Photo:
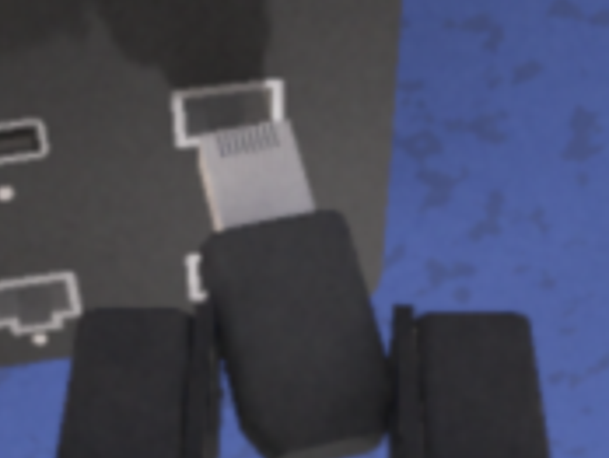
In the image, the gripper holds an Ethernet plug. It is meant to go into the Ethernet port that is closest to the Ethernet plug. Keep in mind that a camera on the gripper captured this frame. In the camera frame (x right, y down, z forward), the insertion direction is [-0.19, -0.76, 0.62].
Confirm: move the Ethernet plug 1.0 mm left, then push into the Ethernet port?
No. Tilt the Ethernet plug's rear end 2° left and 21° closer to the camera, pivoting on its tip. Then make that move, and push it straight in.
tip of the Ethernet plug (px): (242,139)
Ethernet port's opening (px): (228,113)
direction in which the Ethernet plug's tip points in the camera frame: [-0.26, -0.92, 0.30]
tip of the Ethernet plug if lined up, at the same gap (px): (234,143)
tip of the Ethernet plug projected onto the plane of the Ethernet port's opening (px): (235,109)
